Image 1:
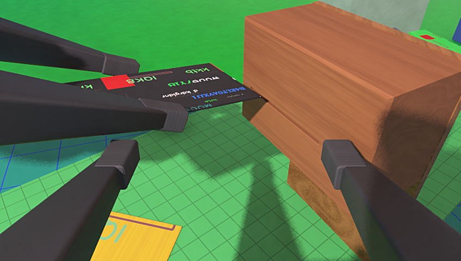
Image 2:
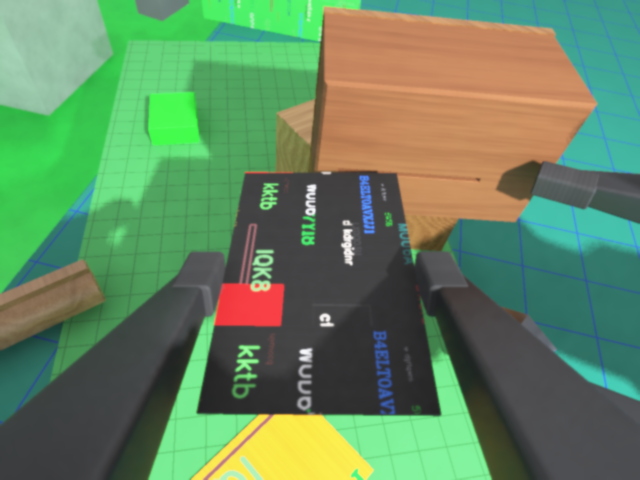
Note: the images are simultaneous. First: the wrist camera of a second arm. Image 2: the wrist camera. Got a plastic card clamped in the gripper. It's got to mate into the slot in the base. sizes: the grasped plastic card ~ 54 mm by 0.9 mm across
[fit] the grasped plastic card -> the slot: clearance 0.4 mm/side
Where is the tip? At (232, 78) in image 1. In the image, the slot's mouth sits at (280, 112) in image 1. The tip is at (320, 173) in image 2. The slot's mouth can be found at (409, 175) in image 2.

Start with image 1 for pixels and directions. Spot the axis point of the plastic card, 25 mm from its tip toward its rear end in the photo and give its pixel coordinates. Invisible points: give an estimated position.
(190, 85)
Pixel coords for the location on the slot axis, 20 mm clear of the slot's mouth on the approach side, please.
(245, 124)
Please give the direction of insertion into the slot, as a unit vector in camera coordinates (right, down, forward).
[0.87, -0.30, 0.40]
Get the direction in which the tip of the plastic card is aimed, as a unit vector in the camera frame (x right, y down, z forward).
[0.87, -0.21, 0.45]
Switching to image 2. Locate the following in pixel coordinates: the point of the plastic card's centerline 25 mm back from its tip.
(320, 221)
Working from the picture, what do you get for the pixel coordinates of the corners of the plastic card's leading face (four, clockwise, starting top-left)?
(249, 171), (392, 172), (392, 174), (249, 173)
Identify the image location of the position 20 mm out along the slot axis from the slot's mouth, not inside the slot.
(416, 215)
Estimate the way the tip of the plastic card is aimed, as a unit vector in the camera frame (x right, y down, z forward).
[0.01, -0.73, 0.69]
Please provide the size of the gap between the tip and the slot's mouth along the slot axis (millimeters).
7
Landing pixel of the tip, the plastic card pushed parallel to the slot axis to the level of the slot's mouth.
(321, 159)
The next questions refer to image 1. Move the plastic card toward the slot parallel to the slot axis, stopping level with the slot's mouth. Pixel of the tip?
(243, 75)
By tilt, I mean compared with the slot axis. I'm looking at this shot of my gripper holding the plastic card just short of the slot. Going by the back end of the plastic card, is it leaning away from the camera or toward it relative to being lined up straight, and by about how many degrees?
Toward the camera, 3°
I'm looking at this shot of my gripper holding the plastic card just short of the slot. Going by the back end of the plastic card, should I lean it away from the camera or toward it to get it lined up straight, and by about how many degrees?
Away from the camera, 3°
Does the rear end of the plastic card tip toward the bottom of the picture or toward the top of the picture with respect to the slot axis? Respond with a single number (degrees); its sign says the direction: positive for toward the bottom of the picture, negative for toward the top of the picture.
-5
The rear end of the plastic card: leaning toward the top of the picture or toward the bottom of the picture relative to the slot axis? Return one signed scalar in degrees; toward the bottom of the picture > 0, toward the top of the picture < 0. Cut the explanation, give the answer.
-5
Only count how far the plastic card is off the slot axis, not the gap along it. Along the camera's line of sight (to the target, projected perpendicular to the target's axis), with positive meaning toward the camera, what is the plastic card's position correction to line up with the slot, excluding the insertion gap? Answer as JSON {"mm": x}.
{"mm": 25}
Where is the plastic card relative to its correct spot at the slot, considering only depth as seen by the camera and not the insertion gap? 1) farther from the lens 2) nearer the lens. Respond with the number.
1
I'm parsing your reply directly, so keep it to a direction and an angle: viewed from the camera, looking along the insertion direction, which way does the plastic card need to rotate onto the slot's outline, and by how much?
clockwise 5°
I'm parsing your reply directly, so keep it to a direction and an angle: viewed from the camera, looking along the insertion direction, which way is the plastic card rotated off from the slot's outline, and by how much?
counterclockwise 5°
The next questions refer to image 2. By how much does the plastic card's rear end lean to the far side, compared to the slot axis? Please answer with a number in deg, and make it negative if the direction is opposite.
-6
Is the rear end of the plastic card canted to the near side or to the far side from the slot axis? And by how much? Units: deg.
6° to the near side
